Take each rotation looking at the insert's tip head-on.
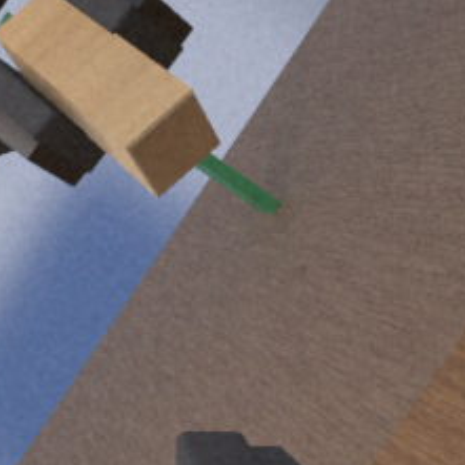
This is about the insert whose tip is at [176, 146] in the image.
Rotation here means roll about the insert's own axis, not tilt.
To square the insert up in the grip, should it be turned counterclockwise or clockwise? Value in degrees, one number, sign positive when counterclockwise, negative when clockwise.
16
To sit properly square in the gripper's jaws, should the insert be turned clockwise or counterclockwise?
Counterclockwise
